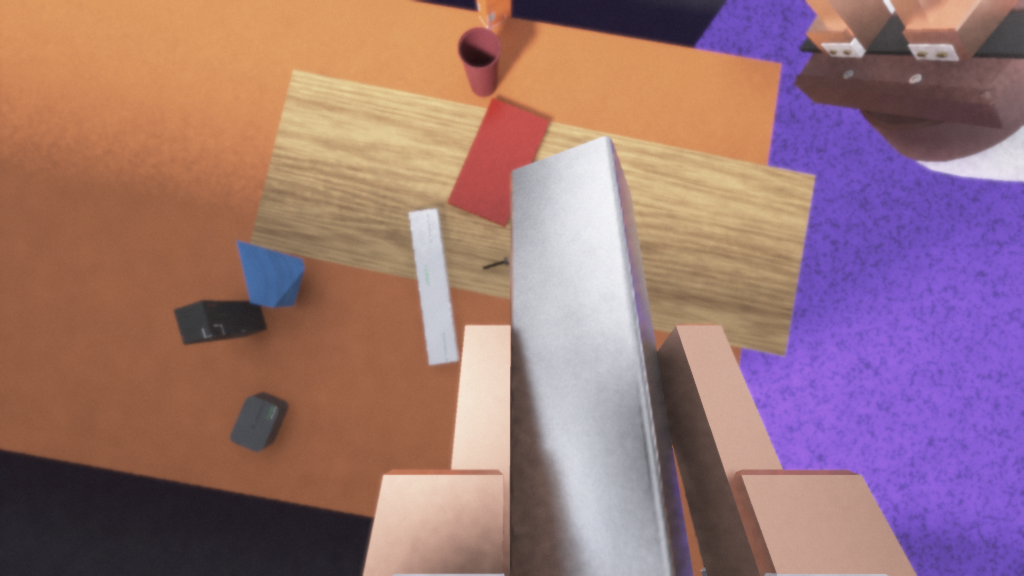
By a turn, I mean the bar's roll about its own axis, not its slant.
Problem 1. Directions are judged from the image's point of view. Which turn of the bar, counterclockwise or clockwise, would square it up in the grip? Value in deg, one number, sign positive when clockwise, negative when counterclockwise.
28
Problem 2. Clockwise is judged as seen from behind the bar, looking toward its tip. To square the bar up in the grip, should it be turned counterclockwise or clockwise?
Clockwise
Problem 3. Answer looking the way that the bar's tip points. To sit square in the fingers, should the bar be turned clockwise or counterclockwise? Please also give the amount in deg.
Clockwise, 28°
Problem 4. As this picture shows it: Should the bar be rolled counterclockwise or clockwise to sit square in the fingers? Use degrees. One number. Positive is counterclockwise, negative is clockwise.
-28
